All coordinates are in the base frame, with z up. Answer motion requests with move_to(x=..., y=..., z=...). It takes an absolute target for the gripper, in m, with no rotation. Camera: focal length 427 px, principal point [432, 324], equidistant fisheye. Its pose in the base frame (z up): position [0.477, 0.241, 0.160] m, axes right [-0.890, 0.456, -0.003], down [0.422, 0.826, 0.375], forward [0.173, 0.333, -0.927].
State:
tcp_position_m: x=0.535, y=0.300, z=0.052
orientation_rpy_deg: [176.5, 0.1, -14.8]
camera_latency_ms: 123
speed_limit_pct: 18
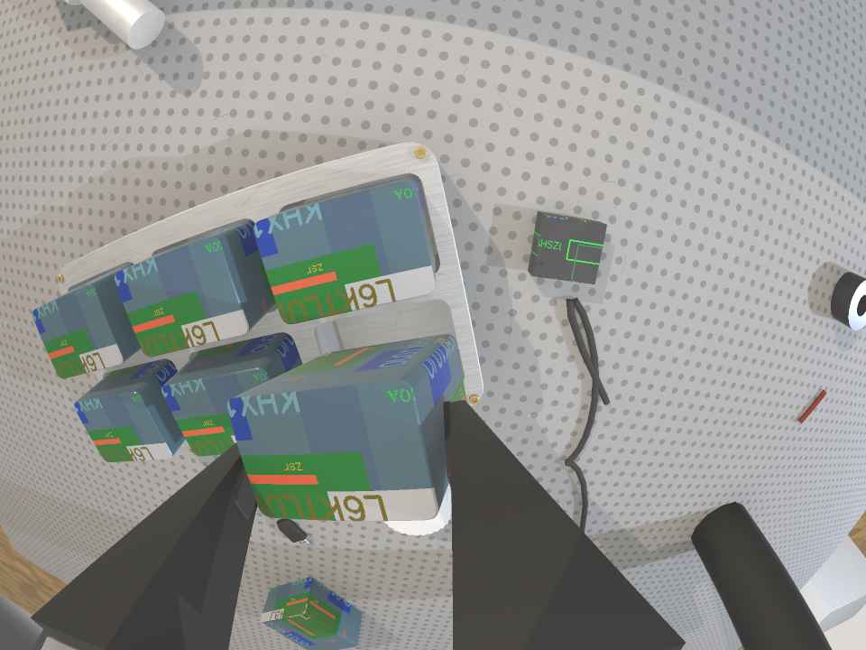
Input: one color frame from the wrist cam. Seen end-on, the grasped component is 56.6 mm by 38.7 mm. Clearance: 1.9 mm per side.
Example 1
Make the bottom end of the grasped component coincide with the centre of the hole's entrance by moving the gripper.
move_to(x=0.536, y=0.293, z=0.032)
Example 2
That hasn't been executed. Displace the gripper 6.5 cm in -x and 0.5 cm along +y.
move_to(x=0.470, y=0.305, z=0.052)
